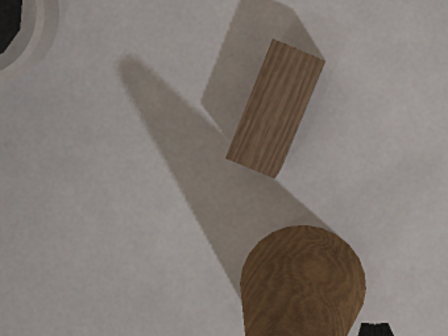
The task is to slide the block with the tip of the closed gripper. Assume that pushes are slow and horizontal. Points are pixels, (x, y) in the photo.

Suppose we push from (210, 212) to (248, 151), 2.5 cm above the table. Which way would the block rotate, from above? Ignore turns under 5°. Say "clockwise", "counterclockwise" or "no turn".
no turn
